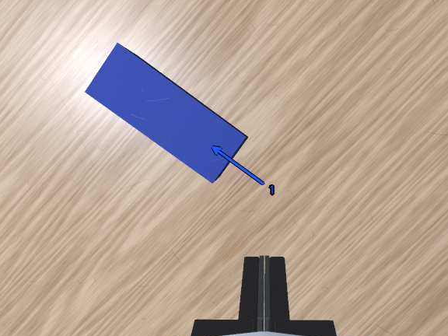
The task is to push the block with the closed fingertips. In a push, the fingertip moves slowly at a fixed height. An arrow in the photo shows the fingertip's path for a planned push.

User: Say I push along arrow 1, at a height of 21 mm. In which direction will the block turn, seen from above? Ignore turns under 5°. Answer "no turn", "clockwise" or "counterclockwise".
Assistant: no turn
